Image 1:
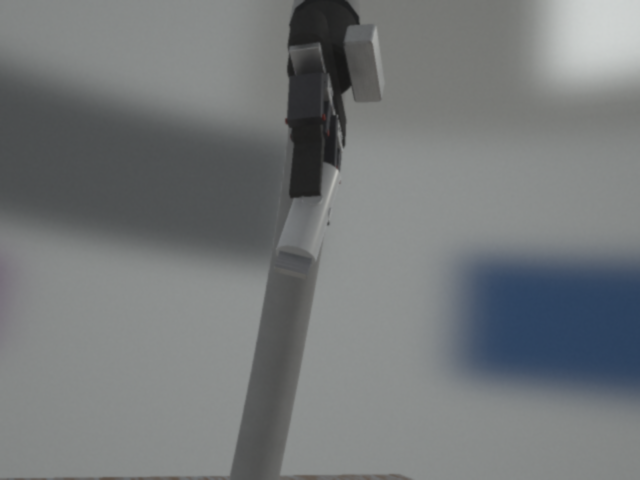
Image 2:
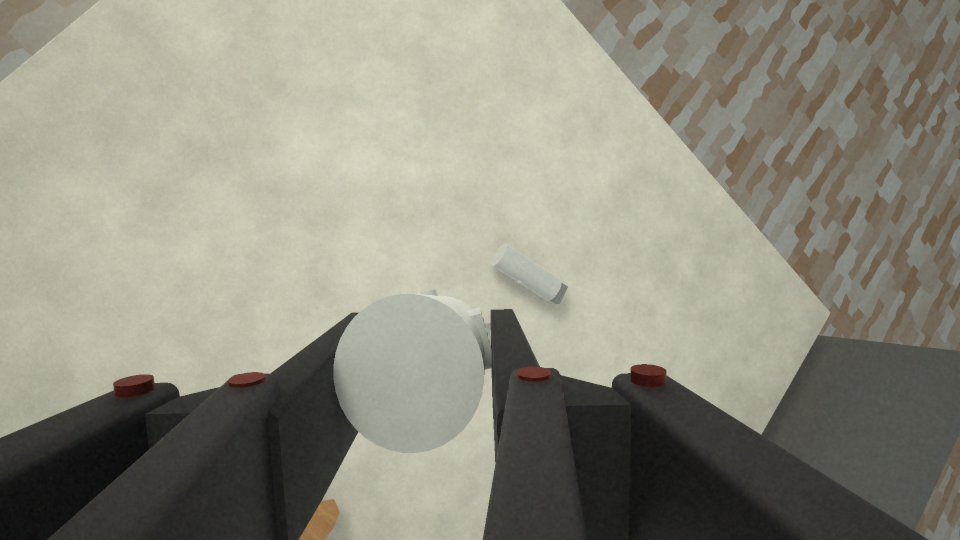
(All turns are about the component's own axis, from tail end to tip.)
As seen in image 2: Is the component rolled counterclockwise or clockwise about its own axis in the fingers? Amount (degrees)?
Counterclockwise, 14°

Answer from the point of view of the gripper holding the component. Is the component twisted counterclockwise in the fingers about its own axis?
Yes

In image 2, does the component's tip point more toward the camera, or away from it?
Away

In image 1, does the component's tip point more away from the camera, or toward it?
Toward

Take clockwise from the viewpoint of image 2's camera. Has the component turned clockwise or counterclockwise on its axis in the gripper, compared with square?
Counterclockwise
